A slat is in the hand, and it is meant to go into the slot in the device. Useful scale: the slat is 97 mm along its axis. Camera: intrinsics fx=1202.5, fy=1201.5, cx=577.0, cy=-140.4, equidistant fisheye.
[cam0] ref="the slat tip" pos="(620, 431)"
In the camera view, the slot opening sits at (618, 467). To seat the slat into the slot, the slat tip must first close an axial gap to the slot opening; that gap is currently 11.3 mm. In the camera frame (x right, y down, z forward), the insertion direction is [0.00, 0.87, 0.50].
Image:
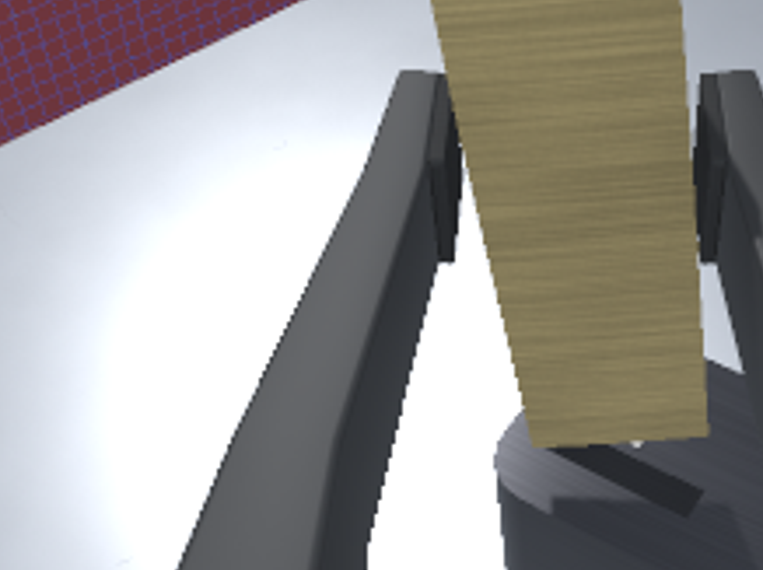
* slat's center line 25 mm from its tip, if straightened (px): (624, 336)

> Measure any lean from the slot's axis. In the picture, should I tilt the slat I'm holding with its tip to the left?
Yes

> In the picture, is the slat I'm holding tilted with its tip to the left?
No
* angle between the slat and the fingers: 92 degrees
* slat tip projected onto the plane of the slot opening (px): (618, 467)

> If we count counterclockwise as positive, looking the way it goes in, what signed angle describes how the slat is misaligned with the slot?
32°

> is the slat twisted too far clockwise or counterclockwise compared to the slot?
counterclockwise
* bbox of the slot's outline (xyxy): [534, 417, 705, 518]
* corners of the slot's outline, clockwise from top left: (554, 417), (705, 490), (686, 518), (534, 443)
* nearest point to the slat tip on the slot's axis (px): (620, 431)

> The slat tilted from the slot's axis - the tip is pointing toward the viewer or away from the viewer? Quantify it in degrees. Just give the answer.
1 degree toward

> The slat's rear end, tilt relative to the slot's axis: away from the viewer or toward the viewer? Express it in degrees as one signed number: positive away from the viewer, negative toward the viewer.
1
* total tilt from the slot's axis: 6 degrees
